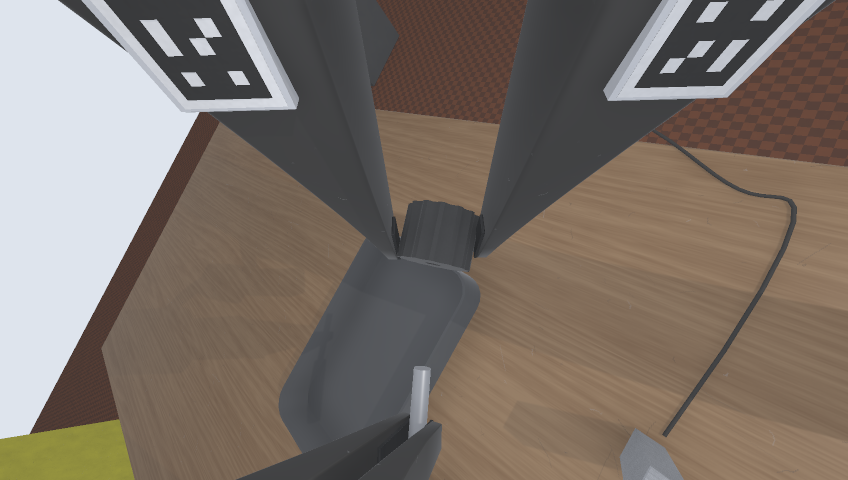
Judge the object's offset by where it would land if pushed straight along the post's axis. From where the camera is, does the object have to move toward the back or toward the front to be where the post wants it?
front

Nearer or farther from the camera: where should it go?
nearer

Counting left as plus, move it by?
1.1 mm

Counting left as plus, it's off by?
-1.1 mm

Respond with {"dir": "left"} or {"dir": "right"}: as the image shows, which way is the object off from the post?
{"dir": "right"}

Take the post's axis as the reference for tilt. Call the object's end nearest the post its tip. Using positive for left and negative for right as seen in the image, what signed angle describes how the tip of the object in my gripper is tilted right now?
7°
